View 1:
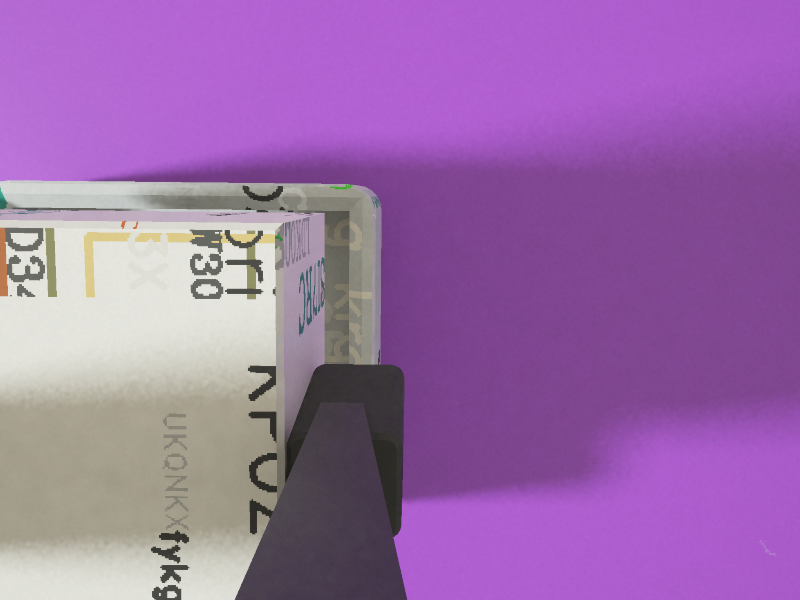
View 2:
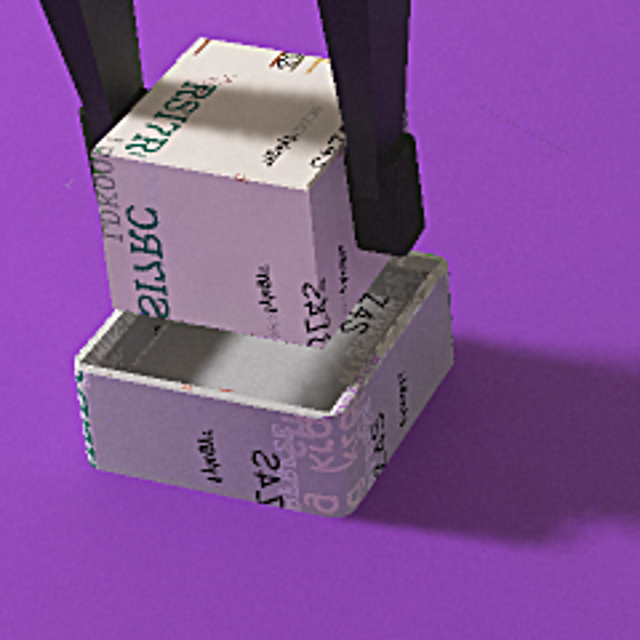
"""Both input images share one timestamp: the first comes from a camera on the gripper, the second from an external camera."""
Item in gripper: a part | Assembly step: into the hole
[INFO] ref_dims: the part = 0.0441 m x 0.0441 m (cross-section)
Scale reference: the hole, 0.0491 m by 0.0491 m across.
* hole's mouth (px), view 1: (180, 377)
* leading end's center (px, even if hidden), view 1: (163, 373)
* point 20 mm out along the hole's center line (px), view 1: (136, 413)
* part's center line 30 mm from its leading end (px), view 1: (75, 437)
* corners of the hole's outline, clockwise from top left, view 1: (5, 207), (348, 211), (347, 540), (21, 535)
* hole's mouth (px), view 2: (265, 310)
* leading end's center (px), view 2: (267, 268)
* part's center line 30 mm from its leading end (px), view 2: (254, 138)
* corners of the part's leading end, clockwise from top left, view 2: (217, 193), (411, 228), (322, 349), (117, 309)
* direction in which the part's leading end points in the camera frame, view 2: [-0.01, 0.85, 0.52]
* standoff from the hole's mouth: 8 mm
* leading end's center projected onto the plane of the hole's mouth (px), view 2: (271, 303)
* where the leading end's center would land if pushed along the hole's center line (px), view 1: (180, 361)

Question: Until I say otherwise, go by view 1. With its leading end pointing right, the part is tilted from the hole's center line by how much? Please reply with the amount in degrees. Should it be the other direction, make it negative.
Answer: 0

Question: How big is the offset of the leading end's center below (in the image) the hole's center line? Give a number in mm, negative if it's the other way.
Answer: -2
